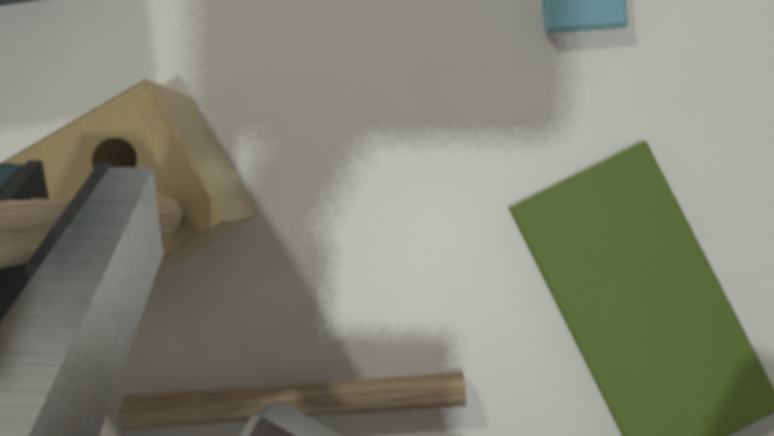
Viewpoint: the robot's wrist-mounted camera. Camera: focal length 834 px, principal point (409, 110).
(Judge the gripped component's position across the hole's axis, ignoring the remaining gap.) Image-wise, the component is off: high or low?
Low
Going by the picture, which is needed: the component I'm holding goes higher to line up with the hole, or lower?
higher
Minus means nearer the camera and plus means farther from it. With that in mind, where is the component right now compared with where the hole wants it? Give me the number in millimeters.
-9.3 mm
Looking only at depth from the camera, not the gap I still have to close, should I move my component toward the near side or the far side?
Toward the far side.
